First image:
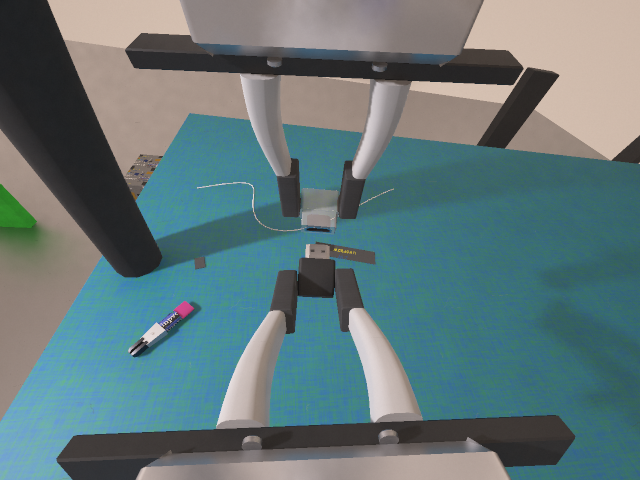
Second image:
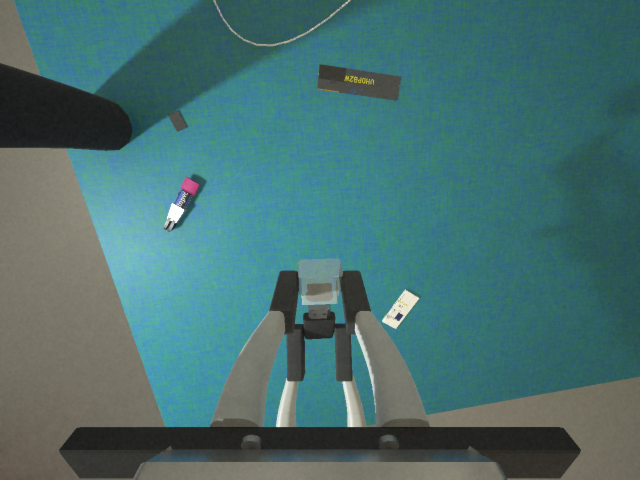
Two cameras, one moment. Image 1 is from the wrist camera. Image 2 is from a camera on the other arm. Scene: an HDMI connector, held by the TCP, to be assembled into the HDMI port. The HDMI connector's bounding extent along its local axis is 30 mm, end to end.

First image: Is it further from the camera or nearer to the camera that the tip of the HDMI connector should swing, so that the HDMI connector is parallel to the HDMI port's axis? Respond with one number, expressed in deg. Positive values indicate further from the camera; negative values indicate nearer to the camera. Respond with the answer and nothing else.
-0.2

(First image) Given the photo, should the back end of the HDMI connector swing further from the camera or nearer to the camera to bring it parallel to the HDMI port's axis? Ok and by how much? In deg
Further, 0.2°

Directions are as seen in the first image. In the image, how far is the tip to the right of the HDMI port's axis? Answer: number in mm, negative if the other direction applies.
0

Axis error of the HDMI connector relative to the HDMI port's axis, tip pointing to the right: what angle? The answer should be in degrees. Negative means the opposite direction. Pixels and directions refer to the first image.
0.0
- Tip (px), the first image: (317, 245)
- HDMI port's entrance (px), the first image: (318, 229)
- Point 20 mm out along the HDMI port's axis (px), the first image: (316, 261)
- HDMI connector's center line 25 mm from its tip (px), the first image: (316, 287)
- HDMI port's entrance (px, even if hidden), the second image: (319, 296)
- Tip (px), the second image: (319, 307)
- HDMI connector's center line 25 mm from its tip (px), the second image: (318, 330)
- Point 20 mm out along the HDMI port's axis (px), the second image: (318, 317)
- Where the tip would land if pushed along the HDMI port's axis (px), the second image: (319, 296)
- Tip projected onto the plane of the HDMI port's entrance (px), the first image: (318, 229)
